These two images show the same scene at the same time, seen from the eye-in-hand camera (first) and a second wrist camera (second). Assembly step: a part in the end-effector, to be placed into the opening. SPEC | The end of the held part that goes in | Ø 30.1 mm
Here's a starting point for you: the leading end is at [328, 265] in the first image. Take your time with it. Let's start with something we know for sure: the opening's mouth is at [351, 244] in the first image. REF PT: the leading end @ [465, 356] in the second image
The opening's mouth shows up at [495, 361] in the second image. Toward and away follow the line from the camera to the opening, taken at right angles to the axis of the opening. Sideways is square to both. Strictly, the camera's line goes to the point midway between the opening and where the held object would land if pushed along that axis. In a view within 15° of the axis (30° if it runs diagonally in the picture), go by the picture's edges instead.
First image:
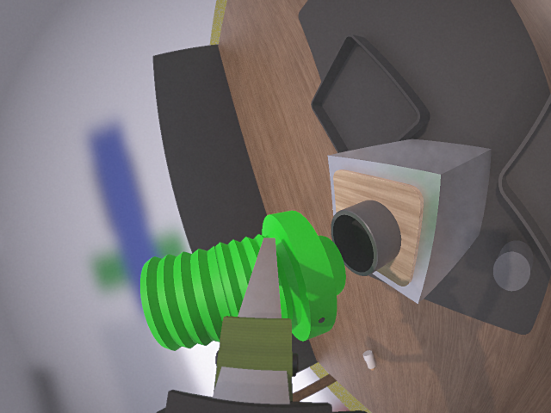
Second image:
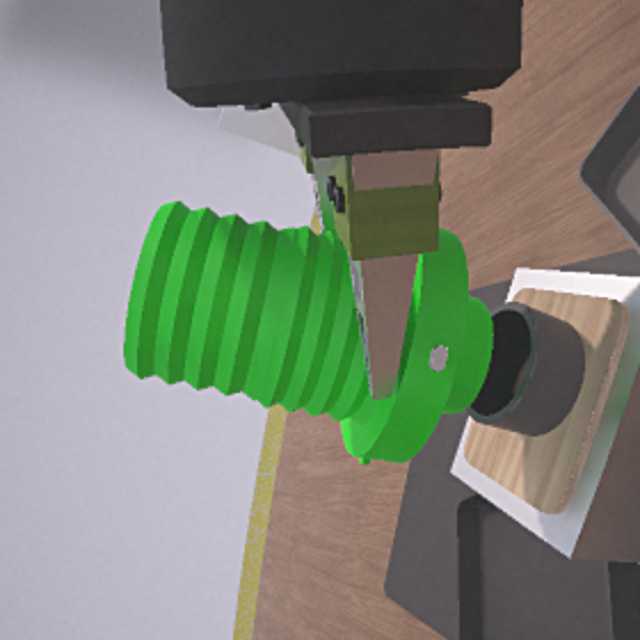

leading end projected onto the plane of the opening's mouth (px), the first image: [350, 254]
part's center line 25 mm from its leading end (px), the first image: [279, 279]
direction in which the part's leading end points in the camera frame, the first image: [0.93, -0.17, 0.32]
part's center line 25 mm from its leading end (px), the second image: [371, 335]
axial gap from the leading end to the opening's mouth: 13 mm
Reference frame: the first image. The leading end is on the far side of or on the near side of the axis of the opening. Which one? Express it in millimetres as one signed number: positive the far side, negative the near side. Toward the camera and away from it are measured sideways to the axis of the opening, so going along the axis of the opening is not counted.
+5
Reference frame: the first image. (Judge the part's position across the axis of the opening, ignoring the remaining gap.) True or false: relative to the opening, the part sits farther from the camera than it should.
True
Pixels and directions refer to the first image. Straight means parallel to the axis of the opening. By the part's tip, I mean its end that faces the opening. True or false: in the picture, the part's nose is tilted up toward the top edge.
False
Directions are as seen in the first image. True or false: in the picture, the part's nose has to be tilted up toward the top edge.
True
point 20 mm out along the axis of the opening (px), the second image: [433, 341]
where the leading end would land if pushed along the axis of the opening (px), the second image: [507, 370]
